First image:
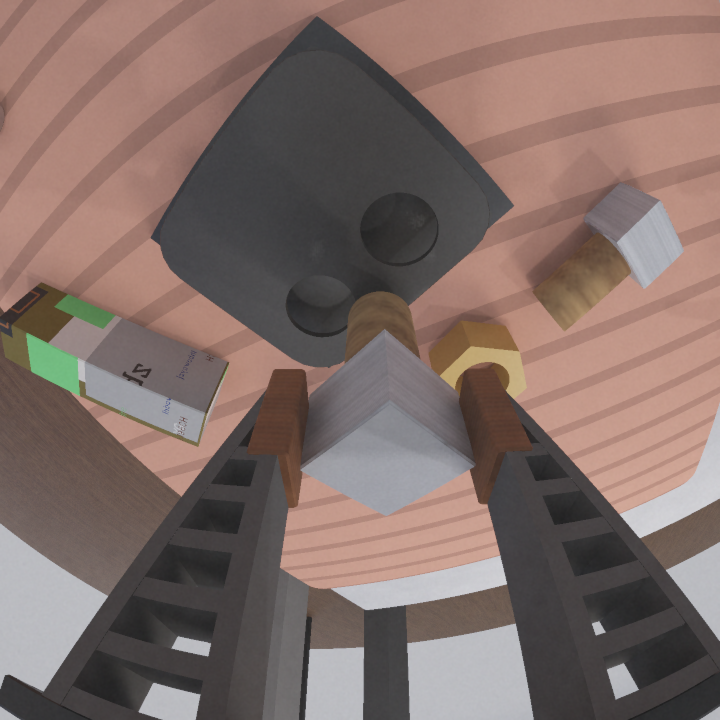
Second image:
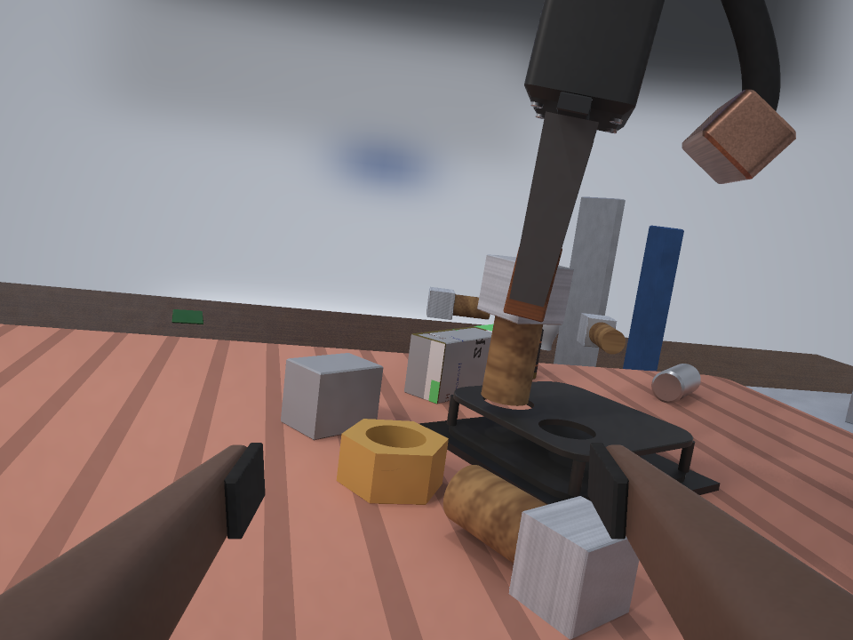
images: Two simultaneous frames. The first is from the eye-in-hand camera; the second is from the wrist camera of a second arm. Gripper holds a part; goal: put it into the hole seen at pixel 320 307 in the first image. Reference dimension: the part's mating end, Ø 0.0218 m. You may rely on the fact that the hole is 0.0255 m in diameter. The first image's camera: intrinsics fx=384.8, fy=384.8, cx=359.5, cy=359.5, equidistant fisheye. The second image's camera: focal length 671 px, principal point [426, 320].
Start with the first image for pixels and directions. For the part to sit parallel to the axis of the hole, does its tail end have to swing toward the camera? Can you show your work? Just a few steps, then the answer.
Tip at [380, 320]
50 mm back along its center line: [385, 424]
If it were straight, that would be at [385, 429]
The difference has a component of 4.2 px toward the camera
At about 2.9 px/mm, that's 4.2 / 2.9 = 1.4 mm
Its tail end leans asin(1.4 / 50) = 2° that way, so its tip points away from the camera
So: no
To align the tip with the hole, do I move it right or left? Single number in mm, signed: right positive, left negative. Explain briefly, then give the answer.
Tip at [380, 320], hole at [320, 307]
Gap along the axis ≈ 7.2 mm
Pushed straight in, it lands at [379, 310]
Its miss has a component of 58.9 px right
Scale that way ≈ 2.81 px/mm
Offset = 58.9 / 2.81 = 21.0 mm
So: -21.0
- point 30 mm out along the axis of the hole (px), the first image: [310, 357]
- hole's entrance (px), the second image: [508, 401]
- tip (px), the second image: [504, 397]
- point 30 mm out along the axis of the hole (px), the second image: [517, 341]
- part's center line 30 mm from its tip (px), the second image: [516, 334]
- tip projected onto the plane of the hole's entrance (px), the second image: [502, 412]
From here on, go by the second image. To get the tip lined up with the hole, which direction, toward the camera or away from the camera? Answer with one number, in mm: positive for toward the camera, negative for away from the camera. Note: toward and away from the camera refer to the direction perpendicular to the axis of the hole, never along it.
-20.9
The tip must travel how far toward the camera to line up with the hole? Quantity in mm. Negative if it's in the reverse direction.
-20.9
